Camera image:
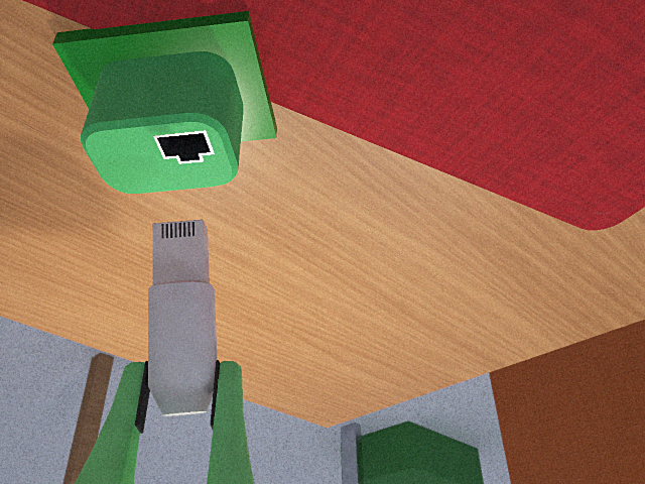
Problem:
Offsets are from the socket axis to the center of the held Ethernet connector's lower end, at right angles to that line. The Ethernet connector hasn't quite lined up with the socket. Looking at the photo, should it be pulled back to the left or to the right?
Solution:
It should be pulled back to the left.
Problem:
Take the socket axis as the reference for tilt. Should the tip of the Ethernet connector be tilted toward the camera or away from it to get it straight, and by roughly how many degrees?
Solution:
Away from the camera, 16.7°
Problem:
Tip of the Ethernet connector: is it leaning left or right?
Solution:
Left.
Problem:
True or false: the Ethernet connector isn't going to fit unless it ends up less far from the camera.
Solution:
True
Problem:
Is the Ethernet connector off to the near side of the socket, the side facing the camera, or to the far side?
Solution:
far
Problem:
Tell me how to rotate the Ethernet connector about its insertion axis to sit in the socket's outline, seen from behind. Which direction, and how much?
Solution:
Counterclockwise, 7.6 degrees
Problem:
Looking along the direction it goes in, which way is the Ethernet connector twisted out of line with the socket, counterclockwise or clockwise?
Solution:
It's twisted 7.6° clockwise out of line.
